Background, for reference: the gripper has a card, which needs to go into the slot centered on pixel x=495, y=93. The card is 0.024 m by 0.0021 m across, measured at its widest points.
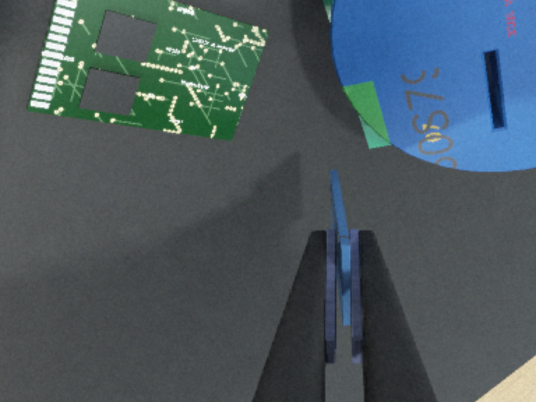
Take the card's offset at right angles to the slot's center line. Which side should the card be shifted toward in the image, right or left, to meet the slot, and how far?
Right, 46.4 mm
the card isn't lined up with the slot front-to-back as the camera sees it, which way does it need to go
forward, toward the camera
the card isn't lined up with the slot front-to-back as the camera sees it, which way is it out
back, away from the camera
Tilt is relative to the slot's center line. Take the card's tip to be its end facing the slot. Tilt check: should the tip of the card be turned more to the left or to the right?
right
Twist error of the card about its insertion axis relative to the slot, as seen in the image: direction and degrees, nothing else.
clockwise 15°
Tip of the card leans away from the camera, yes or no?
Yes
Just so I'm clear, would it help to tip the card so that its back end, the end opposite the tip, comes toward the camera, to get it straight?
No
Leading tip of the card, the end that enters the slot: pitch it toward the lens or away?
Toward the lens
